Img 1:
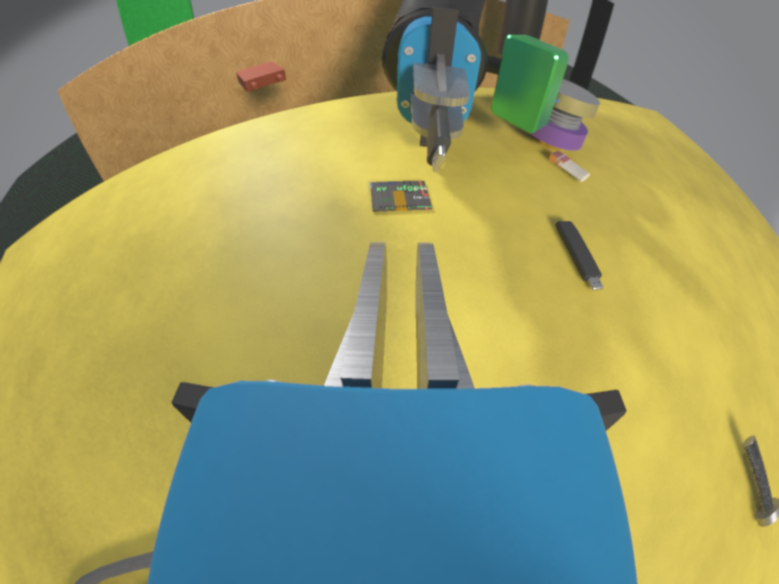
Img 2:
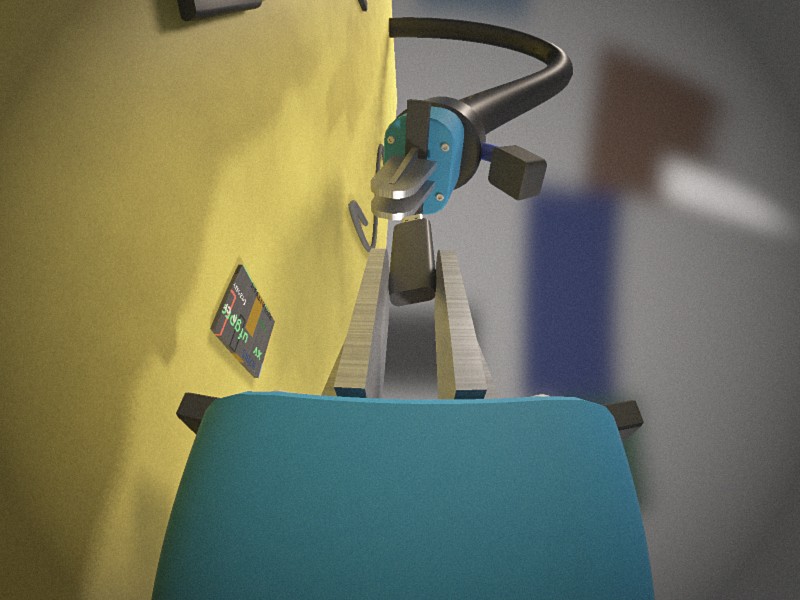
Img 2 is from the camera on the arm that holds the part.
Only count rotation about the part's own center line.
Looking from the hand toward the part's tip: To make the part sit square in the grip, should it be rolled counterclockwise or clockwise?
clockwise

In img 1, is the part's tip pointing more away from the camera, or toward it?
toward

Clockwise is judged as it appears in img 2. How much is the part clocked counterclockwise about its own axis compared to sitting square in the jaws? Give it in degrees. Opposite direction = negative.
15
